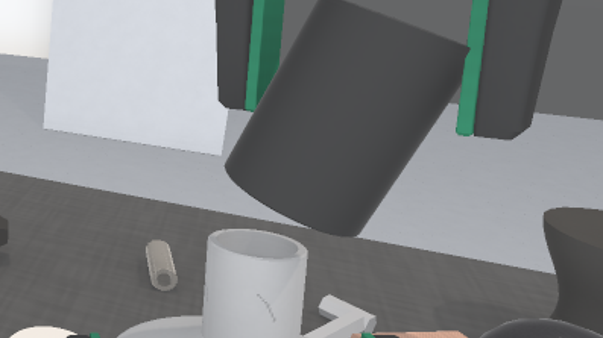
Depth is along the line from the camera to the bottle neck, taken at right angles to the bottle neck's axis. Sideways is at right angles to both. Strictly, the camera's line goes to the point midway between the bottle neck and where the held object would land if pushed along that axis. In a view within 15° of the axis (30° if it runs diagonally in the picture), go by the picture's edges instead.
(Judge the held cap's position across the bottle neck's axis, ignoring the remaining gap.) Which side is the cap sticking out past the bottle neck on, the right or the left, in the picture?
right

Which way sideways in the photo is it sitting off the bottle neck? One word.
right

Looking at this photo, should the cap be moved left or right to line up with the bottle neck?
It should be moved left.

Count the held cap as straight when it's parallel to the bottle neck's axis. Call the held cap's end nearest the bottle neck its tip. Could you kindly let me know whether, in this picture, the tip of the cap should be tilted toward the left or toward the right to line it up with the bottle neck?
The tip should be tilted toward the right.

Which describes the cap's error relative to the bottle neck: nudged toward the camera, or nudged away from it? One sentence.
It's nudged toward the camera.

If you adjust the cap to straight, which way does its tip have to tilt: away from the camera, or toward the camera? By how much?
Toward the camera, 3 degrees

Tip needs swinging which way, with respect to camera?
Toward the camera.
